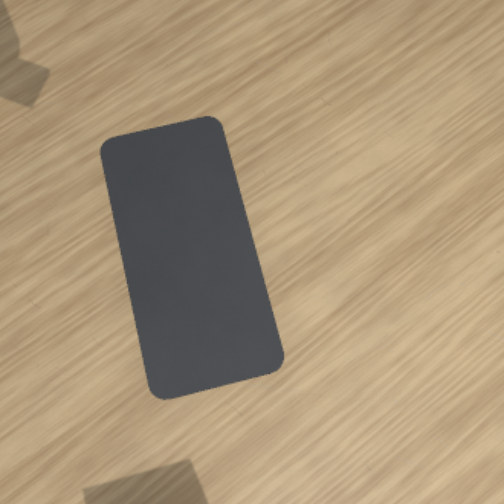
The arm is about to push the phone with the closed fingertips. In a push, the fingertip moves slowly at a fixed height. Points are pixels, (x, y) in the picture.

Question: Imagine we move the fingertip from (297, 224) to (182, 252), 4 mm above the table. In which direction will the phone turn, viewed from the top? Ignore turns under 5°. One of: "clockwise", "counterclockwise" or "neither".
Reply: neither
